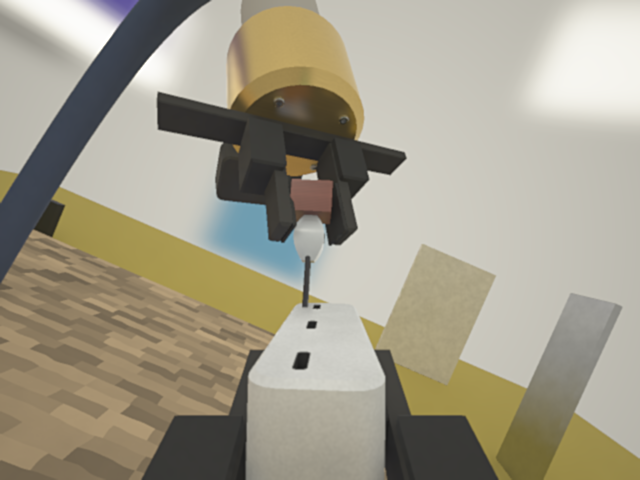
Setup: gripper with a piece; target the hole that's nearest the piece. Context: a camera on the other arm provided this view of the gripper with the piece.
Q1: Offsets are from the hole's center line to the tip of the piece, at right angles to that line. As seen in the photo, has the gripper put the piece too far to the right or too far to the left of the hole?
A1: It has put it too far to the left.
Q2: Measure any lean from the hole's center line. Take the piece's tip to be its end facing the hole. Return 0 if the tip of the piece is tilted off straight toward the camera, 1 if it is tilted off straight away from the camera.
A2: 0
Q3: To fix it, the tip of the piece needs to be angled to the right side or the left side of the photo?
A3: It needs to be angled to the right side.
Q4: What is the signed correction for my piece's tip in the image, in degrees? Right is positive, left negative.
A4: 3°
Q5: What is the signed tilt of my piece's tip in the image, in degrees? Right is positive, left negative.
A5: -3°
